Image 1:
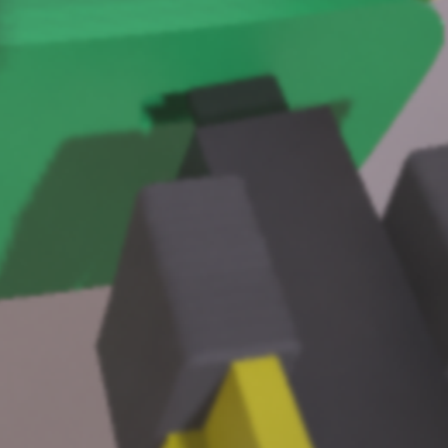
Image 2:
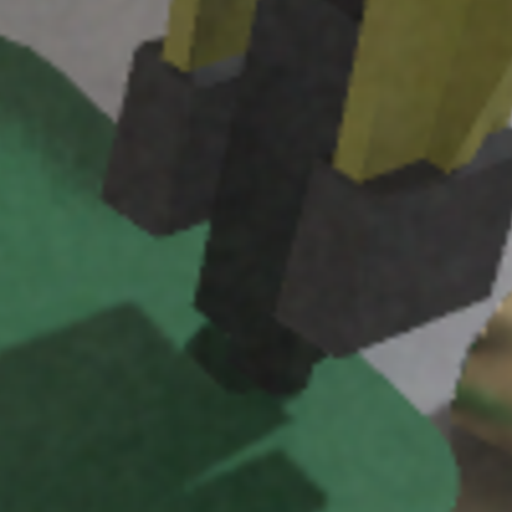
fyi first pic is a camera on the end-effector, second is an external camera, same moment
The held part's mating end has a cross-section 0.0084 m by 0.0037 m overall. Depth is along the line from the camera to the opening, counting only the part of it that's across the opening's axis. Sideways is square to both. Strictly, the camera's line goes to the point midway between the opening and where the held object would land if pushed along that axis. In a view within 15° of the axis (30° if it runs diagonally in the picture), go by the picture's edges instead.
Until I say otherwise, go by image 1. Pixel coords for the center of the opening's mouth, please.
(187,106)
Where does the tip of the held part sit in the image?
(227,92)
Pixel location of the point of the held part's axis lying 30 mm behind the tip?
(343,395)
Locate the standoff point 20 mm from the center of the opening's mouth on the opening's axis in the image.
(261,303)
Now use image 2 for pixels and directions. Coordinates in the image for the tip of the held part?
(262,371)
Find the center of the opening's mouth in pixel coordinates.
(225,359)
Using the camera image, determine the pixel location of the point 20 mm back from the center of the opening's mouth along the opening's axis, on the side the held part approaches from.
(260,204)
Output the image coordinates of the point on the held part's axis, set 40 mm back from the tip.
(339,37)
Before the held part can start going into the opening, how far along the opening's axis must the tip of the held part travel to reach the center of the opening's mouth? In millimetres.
0.3 mm
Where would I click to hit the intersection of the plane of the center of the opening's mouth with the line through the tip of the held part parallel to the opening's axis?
(262,373)
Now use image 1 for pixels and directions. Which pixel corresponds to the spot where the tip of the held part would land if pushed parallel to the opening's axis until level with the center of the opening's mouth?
(226,90)
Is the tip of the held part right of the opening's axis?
yes
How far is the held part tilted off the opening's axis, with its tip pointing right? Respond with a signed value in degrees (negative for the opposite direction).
0
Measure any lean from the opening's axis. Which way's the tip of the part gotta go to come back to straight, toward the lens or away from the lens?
Toward
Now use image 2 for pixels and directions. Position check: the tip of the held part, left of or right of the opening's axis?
right
